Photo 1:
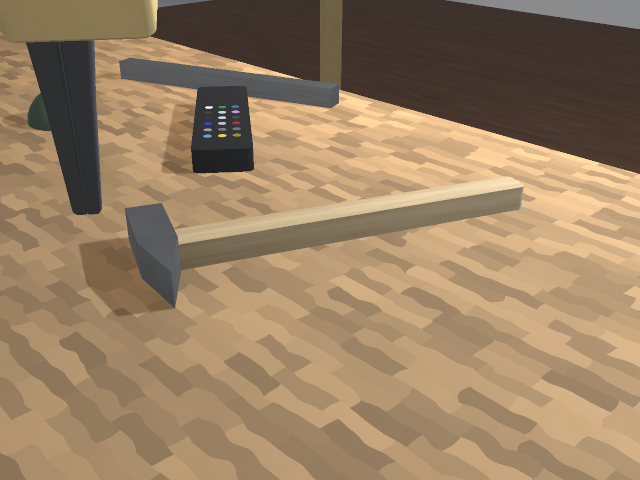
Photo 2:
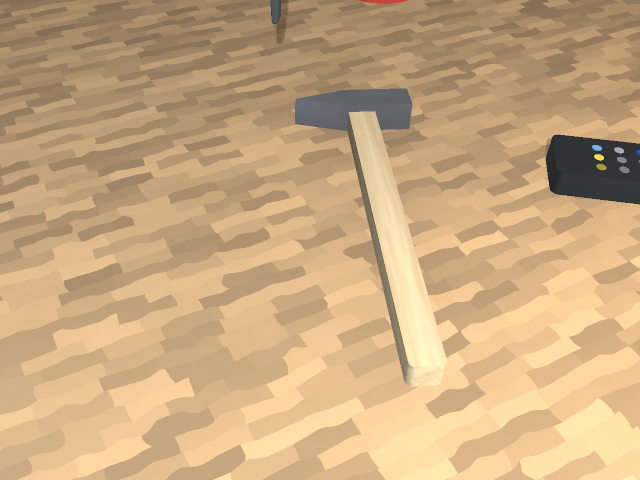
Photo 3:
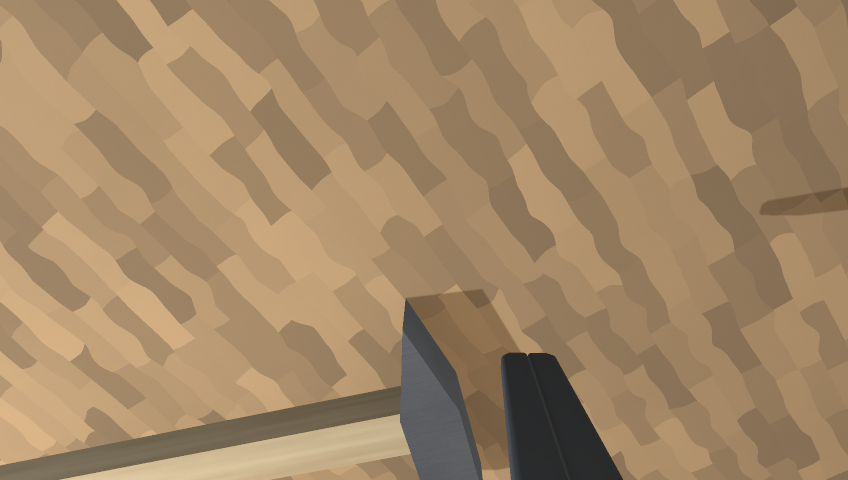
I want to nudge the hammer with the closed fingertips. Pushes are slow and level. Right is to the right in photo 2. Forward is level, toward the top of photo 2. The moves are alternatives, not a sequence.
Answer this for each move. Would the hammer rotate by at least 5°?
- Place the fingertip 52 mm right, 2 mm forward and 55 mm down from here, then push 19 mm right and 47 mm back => No.
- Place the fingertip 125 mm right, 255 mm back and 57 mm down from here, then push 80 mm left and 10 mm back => Yes.
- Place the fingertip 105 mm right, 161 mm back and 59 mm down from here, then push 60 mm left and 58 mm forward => Yes.
